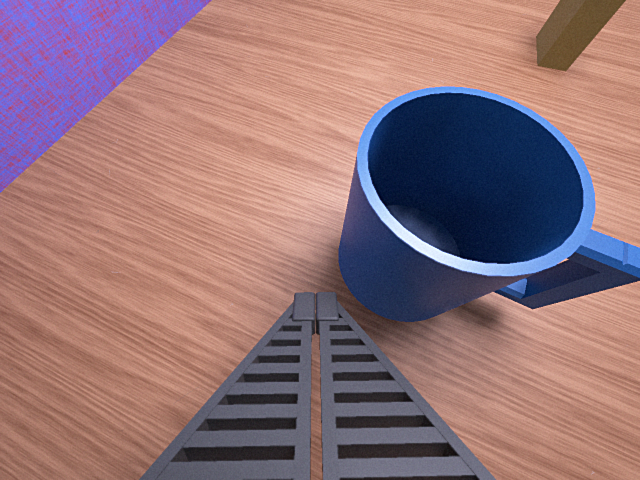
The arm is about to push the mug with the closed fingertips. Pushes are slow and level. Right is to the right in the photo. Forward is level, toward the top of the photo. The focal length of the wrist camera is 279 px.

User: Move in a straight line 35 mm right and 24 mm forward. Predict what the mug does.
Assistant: It slides along with almost no turn.

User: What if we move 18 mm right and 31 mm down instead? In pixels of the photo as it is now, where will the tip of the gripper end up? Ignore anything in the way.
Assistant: (353, 313)

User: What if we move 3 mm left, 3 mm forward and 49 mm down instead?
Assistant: (309, 313)

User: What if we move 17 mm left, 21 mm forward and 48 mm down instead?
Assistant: (287, 281)

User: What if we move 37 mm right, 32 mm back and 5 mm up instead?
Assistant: (425, 394)

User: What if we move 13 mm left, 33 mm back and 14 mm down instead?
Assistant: (280, 393)

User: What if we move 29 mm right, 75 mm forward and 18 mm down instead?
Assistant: (368, 174)

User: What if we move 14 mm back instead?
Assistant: (315, 337)

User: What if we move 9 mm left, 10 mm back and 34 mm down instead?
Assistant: (297, 336)
